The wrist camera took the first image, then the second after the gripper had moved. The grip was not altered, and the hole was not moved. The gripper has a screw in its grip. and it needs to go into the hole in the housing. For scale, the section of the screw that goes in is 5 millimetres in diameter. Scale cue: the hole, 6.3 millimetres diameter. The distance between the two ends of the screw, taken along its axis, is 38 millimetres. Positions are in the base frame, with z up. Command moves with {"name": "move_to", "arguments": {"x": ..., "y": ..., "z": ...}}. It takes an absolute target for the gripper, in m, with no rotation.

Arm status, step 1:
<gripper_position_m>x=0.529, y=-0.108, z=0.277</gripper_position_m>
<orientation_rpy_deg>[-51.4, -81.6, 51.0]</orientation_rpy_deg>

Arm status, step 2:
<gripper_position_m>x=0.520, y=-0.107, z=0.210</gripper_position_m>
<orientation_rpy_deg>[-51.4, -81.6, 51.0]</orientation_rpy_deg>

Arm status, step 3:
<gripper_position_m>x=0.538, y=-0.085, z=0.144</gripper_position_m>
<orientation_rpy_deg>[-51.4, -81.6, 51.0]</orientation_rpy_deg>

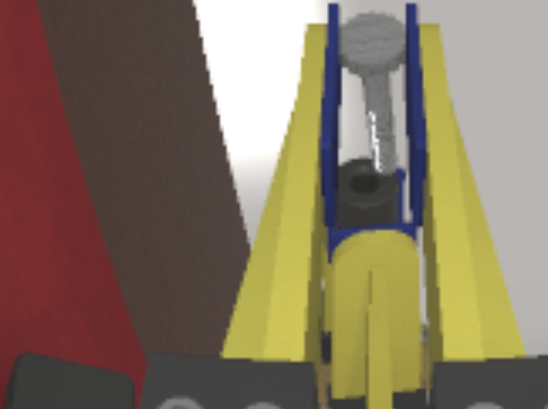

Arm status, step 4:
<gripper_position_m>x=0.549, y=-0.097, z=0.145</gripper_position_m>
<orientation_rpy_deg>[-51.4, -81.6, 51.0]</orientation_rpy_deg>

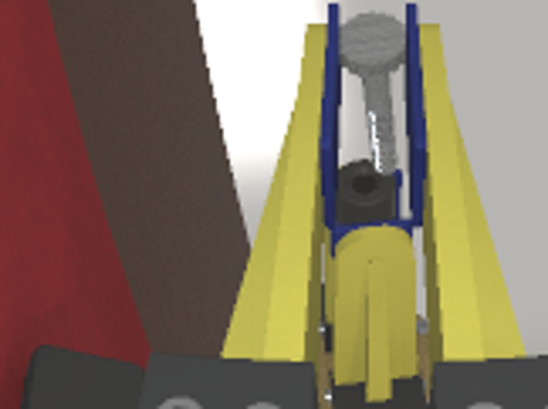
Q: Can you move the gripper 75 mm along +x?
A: {"name": "move_to", "arguments": {"x": 0.624, "y": -0.097, "z": 0.145}}

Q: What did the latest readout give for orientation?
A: [-51.4, -81.6, 51.0]
